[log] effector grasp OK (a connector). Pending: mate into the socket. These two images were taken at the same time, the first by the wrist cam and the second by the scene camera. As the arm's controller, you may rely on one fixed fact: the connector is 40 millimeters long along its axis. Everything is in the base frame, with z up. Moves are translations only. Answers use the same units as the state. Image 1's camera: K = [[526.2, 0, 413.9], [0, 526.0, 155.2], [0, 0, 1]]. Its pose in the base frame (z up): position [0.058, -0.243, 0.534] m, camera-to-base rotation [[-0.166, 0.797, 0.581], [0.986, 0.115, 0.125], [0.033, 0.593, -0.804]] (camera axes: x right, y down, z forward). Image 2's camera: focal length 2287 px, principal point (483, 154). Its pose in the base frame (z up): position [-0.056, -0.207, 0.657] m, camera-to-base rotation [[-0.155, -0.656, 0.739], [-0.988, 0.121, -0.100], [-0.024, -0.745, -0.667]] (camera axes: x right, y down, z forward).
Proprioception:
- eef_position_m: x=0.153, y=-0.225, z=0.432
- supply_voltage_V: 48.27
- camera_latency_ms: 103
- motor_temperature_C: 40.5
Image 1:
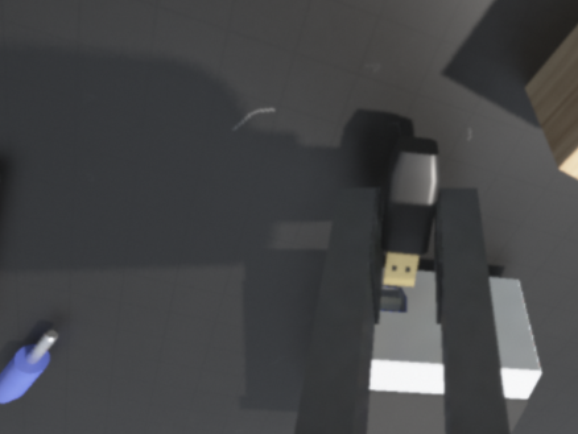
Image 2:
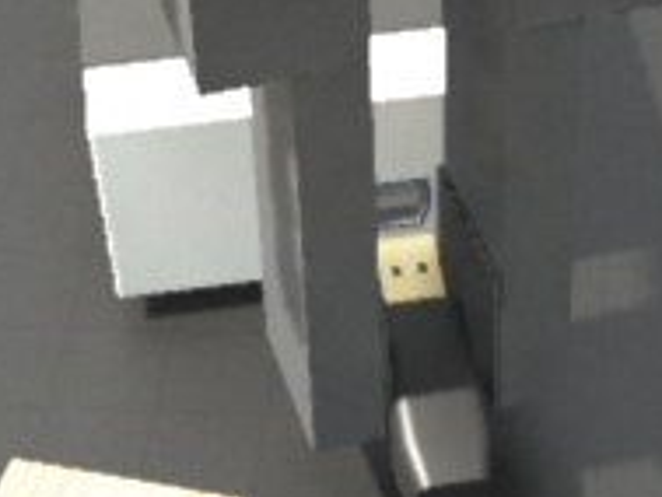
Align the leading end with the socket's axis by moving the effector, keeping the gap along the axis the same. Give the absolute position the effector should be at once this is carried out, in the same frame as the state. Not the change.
x=0.153, y=-0.226, z=0.430
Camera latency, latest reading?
103 ms
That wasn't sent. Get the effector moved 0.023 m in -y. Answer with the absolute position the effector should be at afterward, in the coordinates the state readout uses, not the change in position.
x=0.153, y=-0.248, z=0.432
